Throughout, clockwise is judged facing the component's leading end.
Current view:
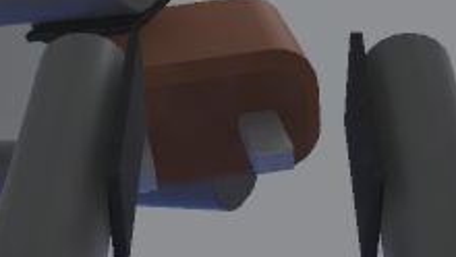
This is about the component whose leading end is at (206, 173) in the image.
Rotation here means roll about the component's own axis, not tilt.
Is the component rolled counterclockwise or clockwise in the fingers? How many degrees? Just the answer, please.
Clockwise, 17°
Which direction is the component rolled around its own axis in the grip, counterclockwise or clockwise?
Clockwise
